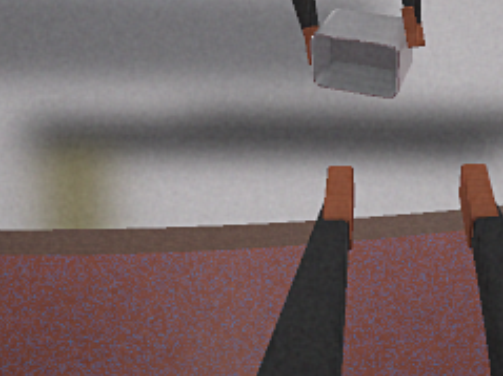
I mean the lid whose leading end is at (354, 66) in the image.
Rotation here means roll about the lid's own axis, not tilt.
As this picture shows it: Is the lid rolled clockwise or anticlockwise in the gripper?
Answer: Clockwise
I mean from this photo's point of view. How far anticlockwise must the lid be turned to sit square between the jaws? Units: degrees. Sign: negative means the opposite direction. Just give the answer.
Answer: +20.2
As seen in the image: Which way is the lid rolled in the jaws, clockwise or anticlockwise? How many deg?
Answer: Clockwise, 20.2 degrees
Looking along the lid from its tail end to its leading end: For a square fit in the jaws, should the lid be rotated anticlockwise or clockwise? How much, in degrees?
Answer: Clockwise, 20.2 degrees
